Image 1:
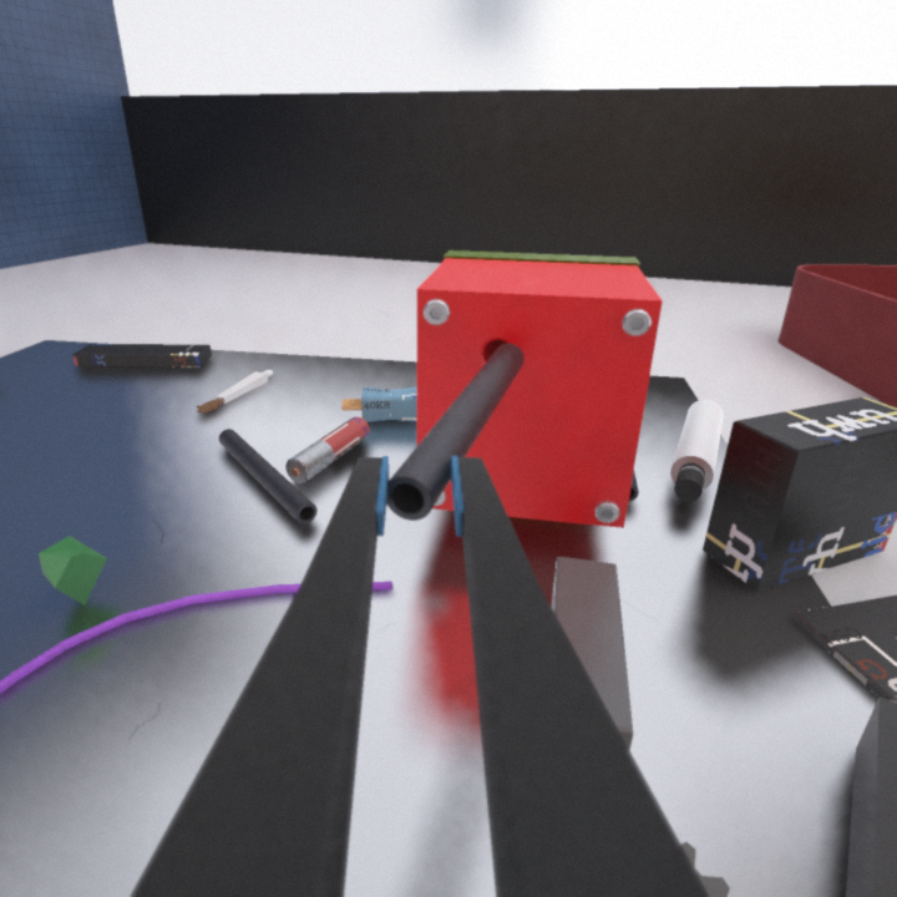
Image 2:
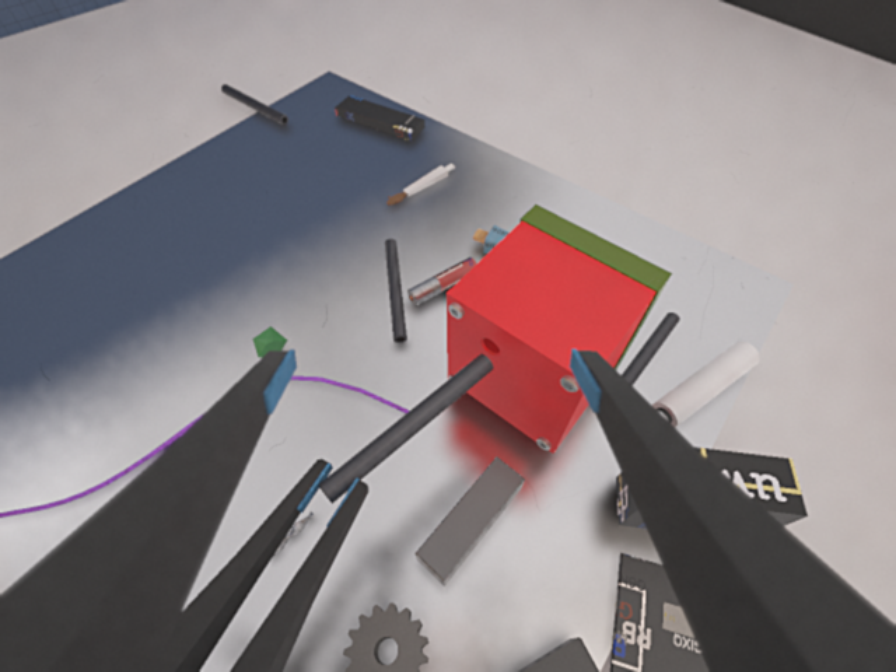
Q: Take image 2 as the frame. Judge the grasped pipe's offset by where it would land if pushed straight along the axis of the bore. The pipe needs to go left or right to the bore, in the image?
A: Left
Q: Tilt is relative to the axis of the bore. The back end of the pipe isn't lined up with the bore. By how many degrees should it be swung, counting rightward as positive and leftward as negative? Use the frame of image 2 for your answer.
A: +8°
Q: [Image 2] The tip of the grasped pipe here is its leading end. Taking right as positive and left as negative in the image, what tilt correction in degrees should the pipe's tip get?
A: -8°
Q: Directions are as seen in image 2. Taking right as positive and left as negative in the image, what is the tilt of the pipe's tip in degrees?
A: 8°
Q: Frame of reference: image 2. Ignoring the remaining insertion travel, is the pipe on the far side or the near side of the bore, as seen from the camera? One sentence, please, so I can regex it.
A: It is on the near side.
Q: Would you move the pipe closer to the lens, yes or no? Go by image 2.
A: No
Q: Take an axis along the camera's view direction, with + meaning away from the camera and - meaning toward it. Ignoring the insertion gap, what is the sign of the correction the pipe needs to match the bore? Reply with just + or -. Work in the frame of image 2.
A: +
